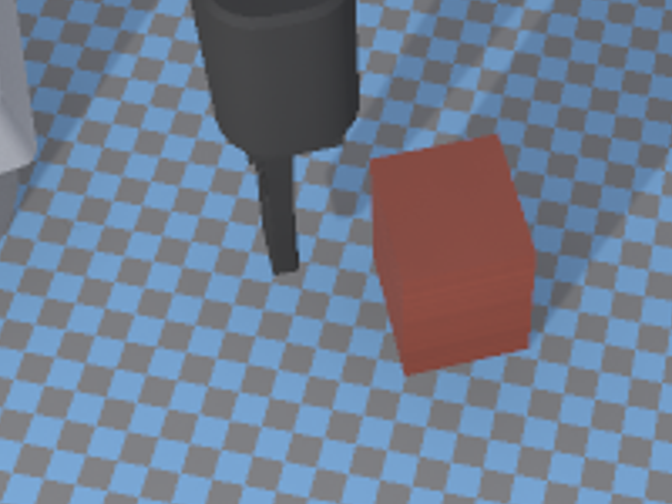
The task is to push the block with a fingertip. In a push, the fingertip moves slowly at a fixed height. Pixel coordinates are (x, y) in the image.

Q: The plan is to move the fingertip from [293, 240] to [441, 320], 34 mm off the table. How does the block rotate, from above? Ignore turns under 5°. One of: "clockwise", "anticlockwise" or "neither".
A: anticlockwise
